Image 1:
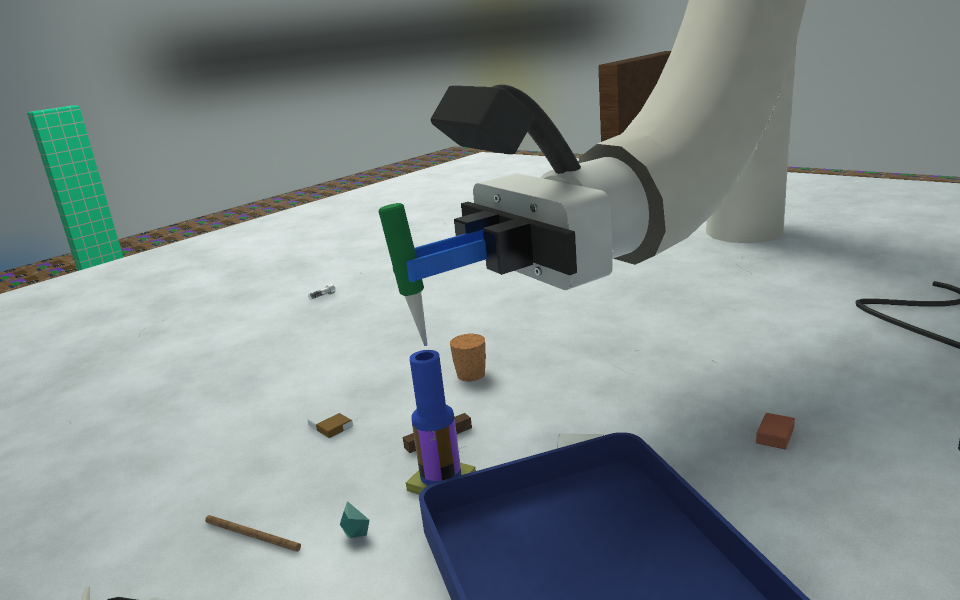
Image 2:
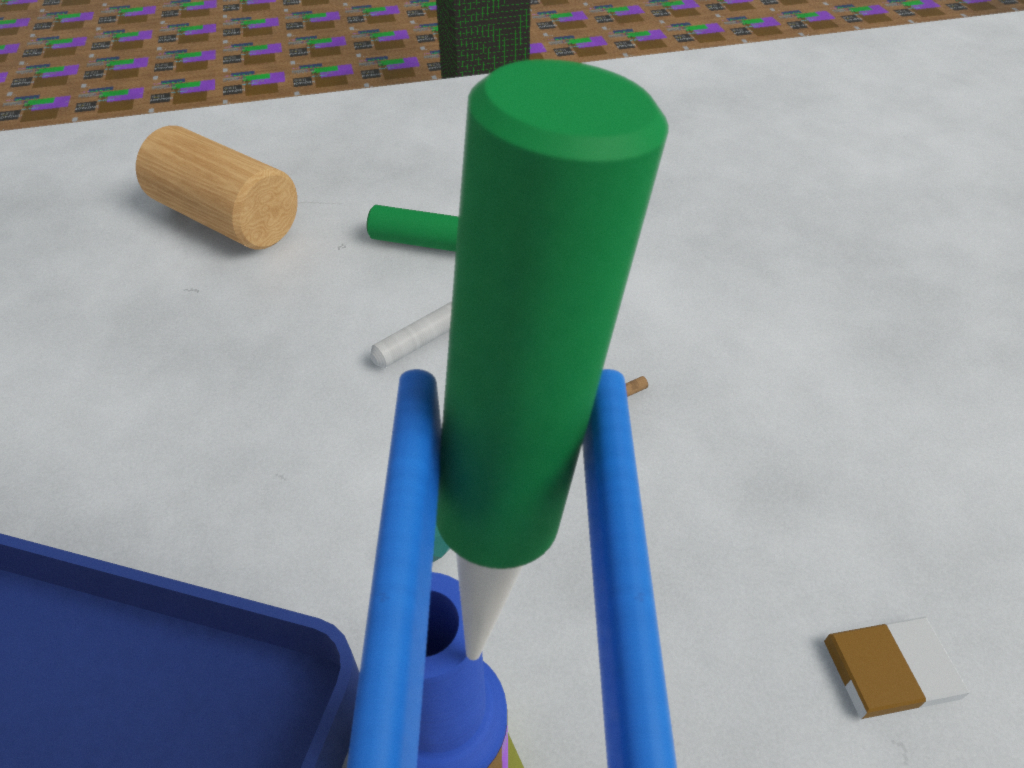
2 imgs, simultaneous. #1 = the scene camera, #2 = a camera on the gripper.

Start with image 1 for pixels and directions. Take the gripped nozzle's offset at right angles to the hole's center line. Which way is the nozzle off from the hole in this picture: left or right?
right

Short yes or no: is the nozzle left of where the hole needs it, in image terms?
No

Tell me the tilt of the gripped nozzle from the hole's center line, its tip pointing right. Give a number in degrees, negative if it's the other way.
6.0

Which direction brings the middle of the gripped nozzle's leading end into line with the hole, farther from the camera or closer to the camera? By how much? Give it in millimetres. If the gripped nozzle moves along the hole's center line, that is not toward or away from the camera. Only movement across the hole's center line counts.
8.7 mm closer

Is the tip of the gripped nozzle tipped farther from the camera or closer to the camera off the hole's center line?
closer

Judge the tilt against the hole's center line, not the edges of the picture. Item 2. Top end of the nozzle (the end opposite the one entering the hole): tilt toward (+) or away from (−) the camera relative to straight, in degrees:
-4.6°

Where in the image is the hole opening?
(424, 356)

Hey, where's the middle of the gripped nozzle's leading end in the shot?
(425, 345)

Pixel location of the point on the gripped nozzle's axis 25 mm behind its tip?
(414, 301)

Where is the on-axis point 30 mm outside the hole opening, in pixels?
(416, 302)

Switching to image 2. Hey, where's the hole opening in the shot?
(423, 622)

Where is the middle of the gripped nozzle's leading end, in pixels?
(473, 653)

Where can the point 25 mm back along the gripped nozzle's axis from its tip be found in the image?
(491, 547)

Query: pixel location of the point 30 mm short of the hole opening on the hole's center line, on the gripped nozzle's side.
(400, 502)

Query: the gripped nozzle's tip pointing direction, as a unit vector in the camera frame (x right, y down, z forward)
[-0.12, 0.71, 0.69]

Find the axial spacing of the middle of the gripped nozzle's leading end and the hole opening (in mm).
2.1

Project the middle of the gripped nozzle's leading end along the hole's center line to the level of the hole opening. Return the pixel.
(473, 659)

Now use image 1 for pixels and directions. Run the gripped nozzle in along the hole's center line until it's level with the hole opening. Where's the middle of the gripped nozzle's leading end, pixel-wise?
(426, 348)
